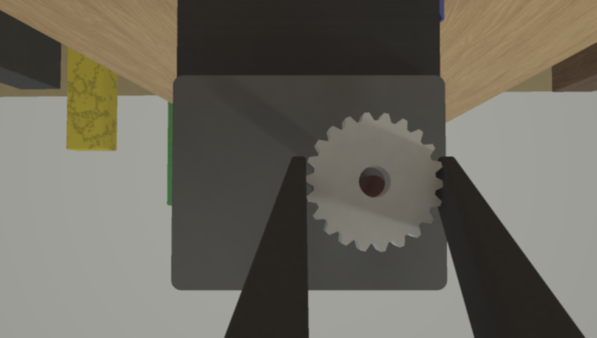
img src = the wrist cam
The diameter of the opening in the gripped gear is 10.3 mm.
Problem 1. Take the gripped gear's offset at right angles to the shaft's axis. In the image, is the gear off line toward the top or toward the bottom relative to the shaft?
Toward the top
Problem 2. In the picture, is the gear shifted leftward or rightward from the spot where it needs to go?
It's shifted leftward.
